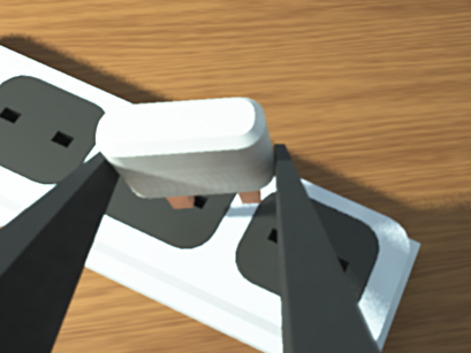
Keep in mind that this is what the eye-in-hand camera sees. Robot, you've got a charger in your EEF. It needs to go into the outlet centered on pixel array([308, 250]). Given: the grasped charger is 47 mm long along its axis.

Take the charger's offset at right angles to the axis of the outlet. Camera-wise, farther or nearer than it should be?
Farther

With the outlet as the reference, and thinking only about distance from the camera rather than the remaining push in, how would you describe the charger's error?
Further from the camera than the target

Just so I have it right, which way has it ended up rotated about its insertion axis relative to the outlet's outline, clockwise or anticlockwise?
Anticlockwise

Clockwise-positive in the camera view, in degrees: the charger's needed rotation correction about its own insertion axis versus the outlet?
27°

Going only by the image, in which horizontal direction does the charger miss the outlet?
Leftward

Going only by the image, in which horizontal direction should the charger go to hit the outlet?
Rightward

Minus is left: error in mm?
-29.7 mm

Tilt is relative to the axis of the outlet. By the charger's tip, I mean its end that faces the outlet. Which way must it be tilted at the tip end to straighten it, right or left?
left

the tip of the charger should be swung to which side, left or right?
left

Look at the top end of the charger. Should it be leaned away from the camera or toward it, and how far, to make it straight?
Toward the camera, 3 degrees

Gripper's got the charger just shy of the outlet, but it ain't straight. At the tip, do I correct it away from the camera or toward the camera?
Away

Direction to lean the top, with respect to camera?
Toward the camera.
